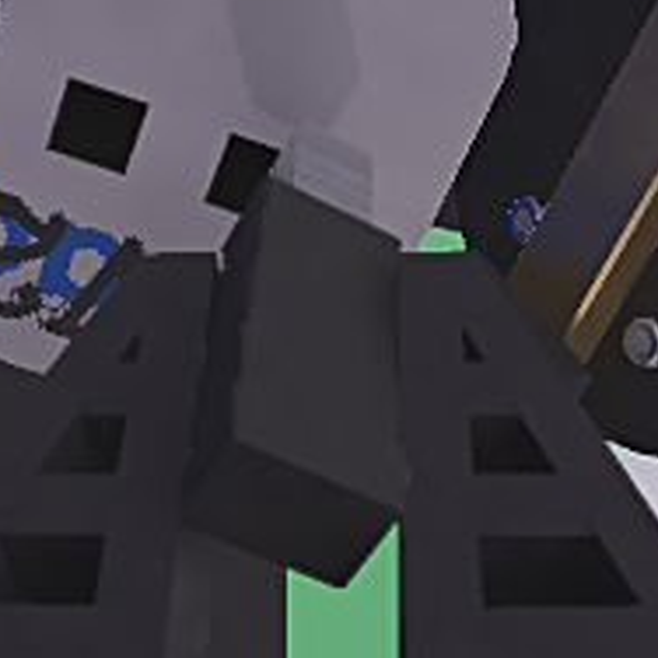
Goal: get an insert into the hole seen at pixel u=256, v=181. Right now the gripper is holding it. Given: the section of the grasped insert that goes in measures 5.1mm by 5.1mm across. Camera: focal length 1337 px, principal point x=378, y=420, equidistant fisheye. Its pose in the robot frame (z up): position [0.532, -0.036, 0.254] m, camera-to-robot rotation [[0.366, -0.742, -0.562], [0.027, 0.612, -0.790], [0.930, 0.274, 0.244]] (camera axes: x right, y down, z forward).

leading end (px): x=317, y=167
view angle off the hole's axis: 27 deg
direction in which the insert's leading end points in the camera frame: [0.00, -0.60, 0.80]
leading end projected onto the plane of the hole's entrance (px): x=319, y=148
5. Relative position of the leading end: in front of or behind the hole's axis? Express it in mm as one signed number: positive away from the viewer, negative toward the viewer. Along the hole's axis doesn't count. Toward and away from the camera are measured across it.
-3.0
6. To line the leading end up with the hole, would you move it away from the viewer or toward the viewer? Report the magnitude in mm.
away, 3.0 mm
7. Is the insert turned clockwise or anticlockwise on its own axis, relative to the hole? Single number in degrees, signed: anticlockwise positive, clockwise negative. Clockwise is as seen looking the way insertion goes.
-7
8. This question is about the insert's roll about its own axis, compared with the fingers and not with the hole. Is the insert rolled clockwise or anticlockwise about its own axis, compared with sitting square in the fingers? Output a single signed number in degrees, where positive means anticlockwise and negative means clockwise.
-29
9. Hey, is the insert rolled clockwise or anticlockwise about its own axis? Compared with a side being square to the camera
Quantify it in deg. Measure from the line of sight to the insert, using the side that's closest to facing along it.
clockwise, 24 deg
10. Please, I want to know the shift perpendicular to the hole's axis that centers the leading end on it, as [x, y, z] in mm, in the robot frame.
[-3.8, -0.1, -3.0]
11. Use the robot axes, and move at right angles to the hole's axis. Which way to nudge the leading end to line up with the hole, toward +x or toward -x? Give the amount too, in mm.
-x, 3.8 mm
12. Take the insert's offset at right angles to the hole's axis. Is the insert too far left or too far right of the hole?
right
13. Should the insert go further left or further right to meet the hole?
left
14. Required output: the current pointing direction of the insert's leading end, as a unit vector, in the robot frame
[0.00, -1.00, 0.03]
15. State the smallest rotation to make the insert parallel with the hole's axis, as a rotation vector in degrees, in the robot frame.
[0, 0, 0]
